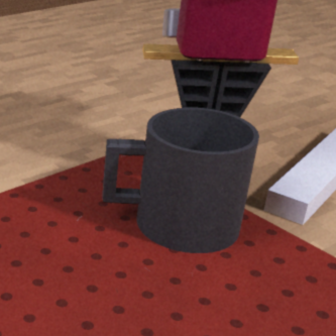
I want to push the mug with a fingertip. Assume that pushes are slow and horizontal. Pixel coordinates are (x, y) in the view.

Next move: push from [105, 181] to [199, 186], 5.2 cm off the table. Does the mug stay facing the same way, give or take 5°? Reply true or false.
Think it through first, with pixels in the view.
In the view, it goes mostly right.
The center of mass is at [185, 185]. Projected to the push's height, it's at [188, 163].
The push's line passes below the center of mass.
Pushing right, below the center of mass, turns it counterclockwise.
Answer: false
